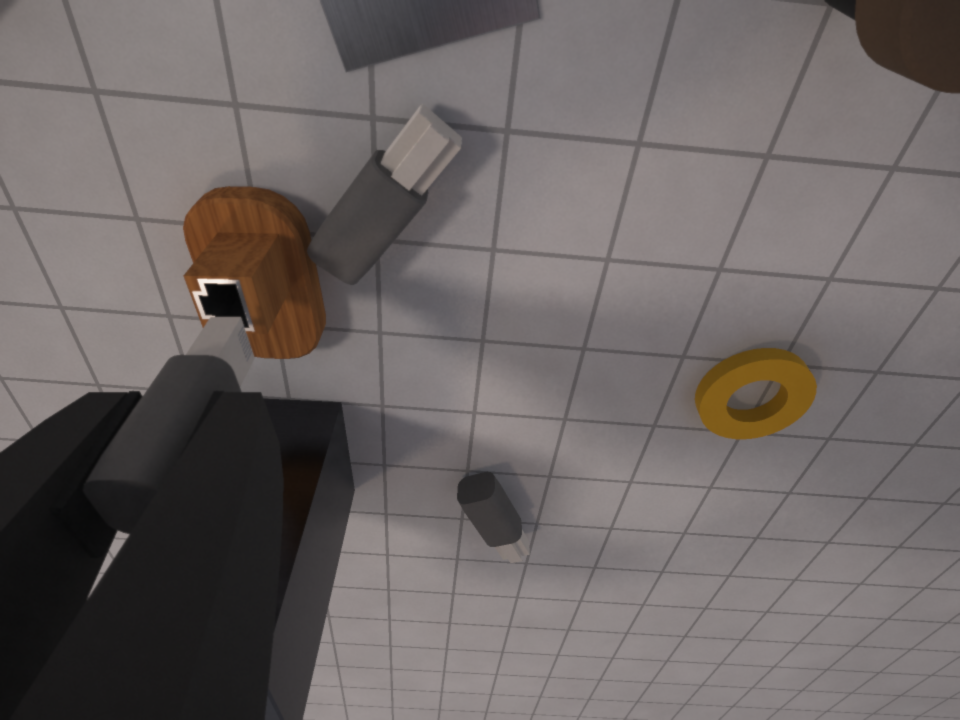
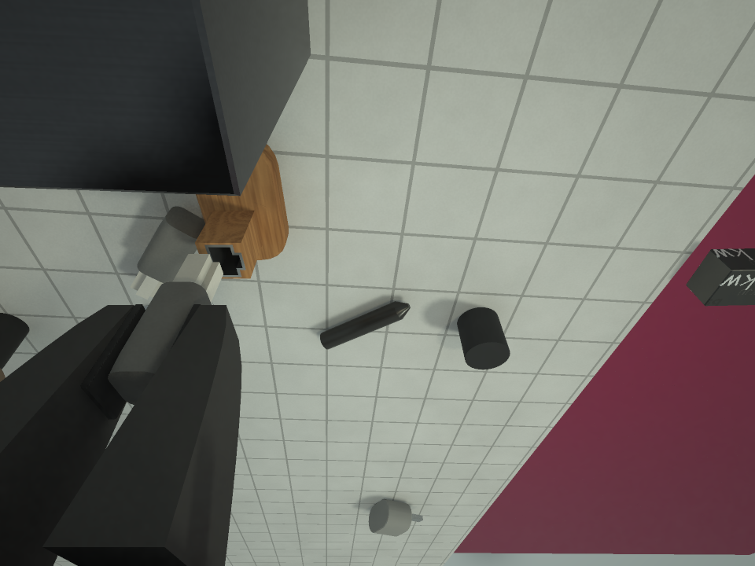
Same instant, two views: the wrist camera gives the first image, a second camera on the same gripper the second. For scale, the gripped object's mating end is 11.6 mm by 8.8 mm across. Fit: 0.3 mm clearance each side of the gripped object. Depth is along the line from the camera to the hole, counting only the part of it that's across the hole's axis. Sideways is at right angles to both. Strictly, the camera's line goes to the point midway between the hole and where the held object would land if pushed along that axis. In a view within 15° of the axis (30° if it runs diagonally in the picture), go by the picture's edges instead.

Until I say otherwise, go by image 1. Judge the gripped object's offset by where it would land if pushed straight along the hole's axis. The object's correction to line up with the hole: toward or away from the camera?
Toward
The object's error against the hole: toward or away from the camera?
Away
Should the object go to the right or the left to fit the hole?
It should go to the left.
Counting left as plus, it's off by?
-5 mm
